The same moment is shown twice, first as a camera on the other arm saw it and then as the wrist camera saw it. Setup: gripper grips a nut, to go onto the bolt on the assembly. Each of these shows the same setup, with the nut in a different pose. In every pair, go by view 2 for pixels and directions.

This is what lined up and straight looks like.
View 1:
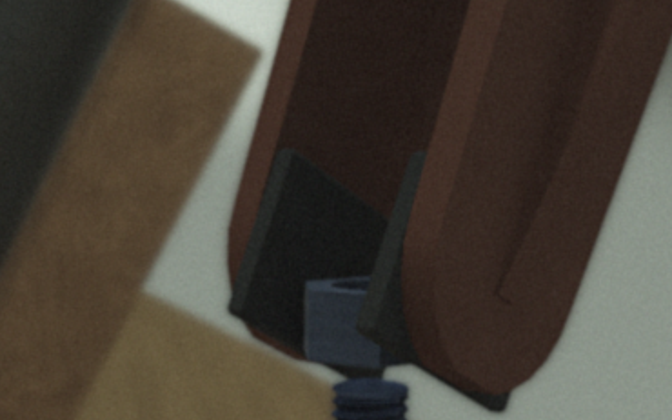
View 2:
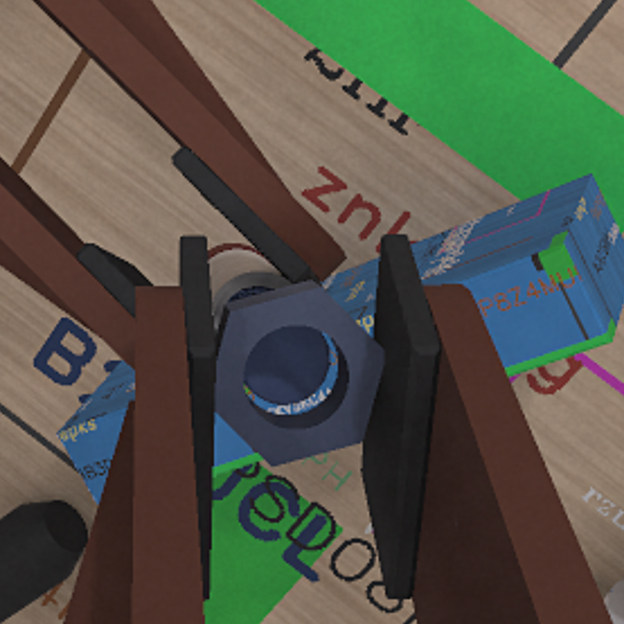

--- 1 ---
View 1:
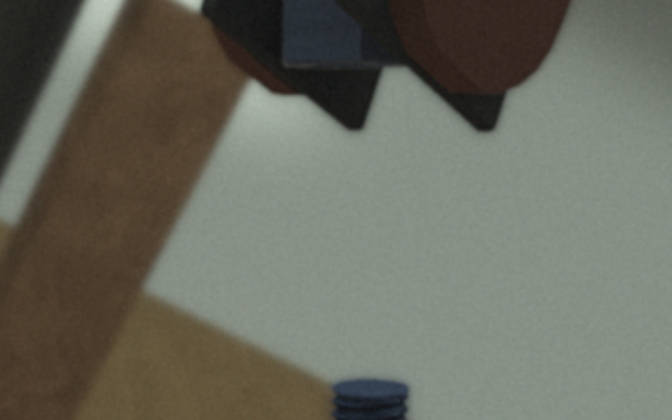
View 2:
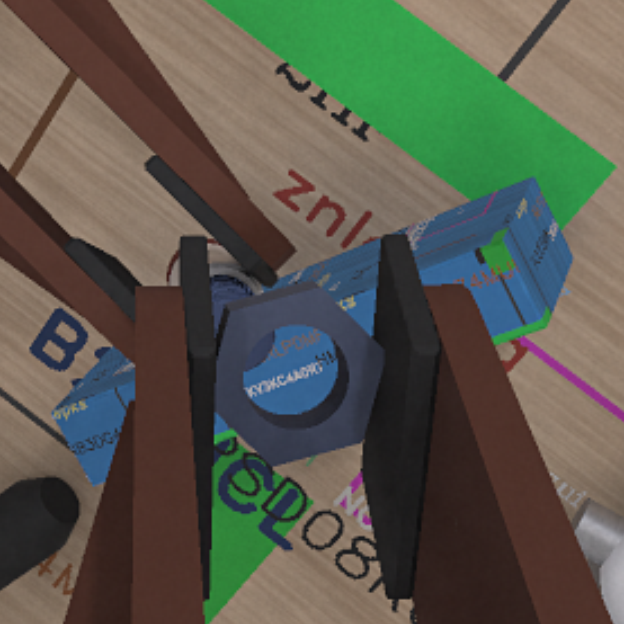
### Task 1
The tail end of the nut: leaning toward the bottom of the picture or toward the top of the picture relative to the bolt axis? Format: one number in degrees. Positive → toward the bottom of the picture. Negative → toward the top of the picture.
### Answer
0

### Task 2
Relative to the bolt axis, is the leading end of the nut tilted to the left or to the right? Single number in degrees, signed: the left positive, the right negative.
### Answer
0

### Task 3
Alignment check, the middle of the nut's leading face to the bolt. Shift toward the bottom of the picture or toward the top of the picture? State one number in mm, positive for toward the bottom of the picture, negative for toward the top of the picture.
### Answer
1.1
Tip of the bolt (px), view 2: [236, 335]
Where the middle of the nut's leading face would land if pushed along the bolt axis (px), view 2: [259, 324]
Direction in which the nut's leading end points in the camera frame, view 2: [-0.01, -0.09, 1.00]
